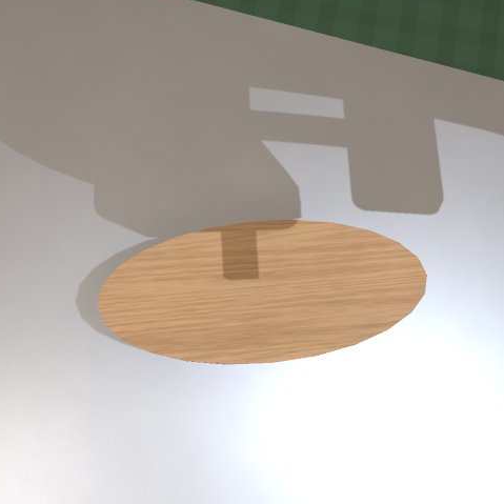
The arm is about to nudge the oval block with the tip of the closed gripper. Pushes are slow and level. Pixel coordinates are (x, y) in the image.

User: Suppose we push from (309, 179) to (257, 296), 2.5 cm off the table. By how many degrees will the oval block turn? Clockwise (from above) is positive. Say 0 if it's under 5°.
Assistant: 0
